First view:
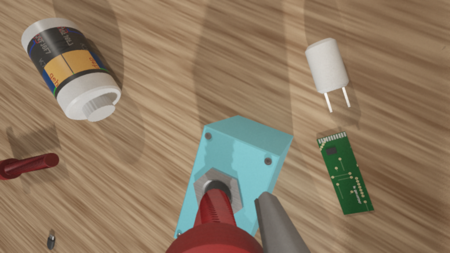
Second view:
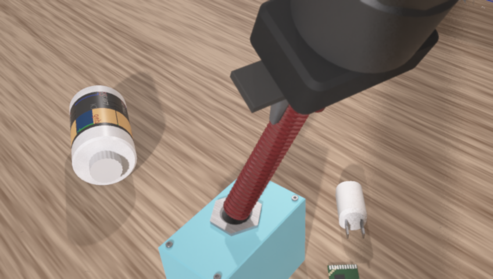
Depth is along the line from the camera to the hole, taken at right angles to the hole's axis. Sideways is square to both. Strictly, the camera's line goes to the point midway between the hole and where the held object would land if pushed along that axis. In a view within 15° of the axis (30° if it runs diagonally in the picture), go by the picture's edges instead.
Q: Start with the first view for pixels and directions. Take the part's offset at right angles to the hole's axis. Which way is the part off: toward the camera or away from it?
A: Away from the camera, 1.4 mm.

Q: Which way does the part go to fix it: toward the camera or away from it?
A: Toward the camera, 1.4 mm.

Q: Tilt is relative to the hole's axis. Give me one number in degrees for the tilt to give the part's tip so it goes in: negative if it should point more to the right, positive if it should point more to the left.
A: -8°

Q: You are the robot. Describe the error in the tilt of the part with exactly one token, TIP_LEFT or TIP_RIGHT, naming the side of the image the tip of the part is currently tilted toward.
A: TIP_LEFT

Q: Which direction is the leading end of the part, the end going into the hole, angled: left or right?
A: left

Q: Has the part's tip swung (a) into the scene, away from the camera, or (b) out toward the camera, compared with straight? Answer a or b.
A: a

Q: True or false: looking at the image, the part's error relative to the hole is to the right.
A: True

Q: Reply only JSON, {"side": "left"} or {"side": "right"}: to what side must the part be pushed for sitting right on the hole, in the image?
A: {"side": "left"}
